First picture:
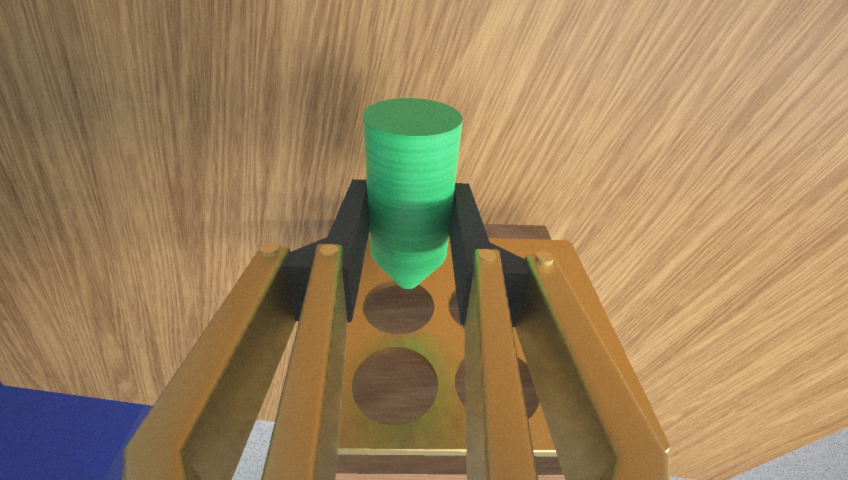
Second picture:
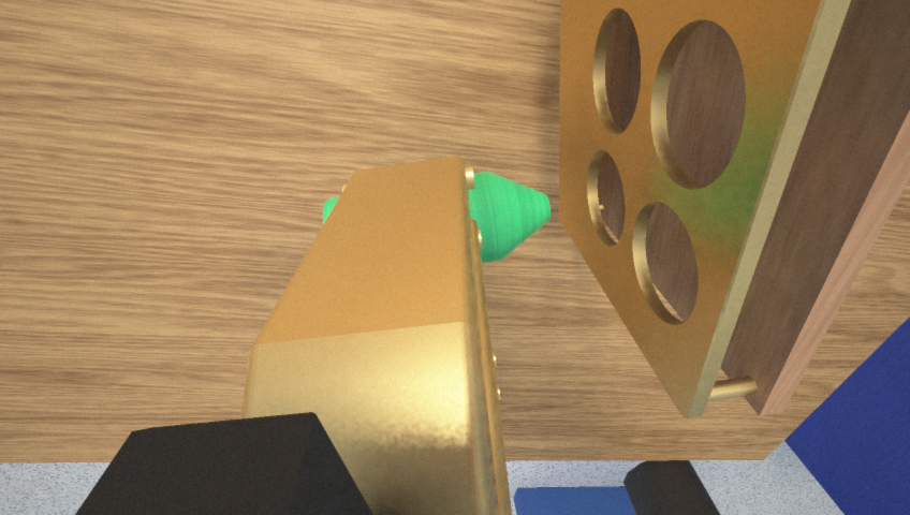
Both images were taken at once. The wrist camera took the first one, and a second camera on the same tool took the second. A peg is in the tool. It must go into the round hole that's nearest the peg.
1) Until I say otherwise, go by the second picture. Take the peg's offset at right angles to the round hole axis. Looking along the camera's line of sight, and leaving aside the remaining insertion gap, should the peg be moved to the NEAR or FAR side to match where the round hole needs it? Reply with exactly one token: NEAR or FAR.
FAR
